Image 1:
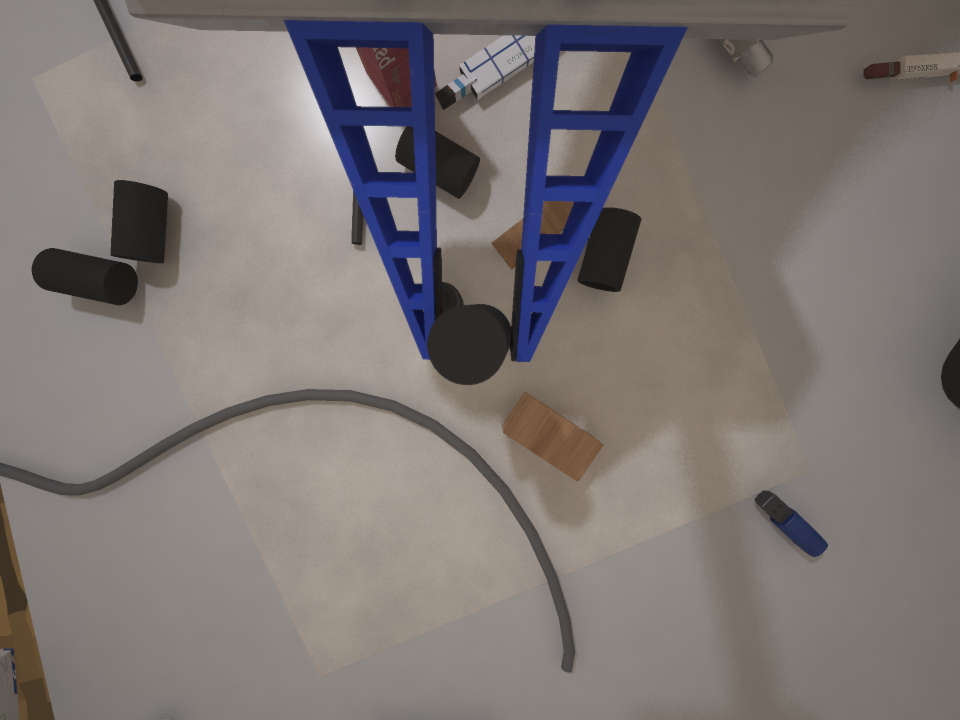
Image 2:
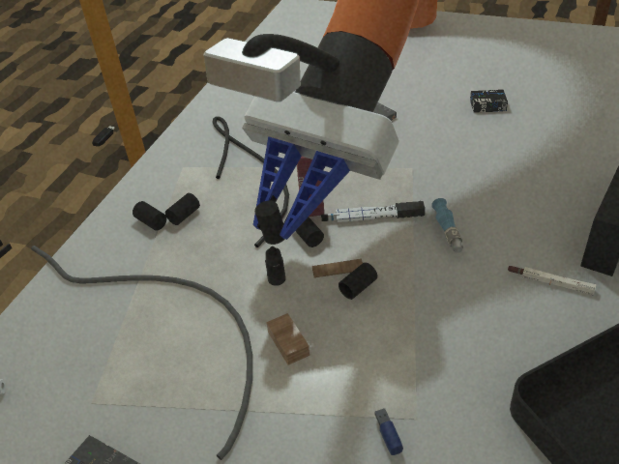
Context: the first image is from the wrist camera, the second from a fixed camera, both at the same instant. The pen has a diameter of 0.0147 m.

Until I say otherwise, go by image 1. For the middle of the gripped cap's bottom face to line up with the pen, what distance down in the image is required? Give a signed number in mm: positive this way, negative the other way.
-13.1
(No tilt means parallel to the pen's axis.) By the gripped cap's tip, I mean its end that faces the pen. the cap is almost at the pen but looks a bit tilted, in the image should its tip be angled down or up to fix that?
its tip should be angled down.
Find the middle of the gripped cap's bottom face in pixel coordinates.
(481, 335)
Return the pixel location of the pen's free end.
(438, 299)
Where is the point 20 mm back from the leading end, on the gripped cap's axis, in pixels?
(472, 341)
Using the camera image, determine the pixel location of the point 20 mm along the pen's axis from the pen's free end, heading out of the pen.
(433, 294)
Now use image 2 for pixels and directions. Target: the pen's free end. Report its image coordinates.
(272, 247)
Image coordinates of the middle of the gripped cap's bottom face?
(275, 236)
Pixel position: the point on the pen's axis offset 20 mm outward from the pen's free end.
(269, 230)
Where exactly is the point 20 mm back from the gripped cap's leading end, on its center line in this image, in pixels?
(269, 218)
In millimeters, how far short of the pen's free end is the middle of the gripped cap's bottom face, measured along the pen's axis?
30.4 mm
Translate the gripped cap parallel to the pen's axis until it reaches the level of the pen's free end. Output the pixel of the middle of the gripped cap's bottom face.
(279, 263)
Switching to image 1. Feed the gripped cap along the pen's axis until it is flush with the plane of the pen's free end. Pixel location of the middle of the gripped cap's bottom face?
(480, 334)
